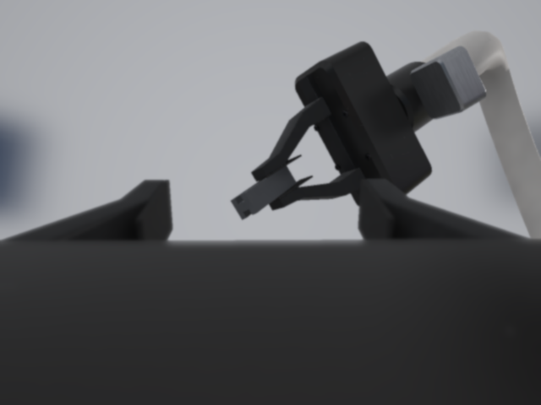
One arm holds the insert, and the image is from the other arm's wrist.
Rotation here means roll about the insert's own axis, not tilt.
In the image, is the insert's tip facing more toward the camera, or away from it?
toward

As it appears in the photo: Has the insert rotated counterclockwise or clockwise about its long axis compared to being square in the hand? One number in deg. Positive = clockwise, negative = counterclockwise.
-2
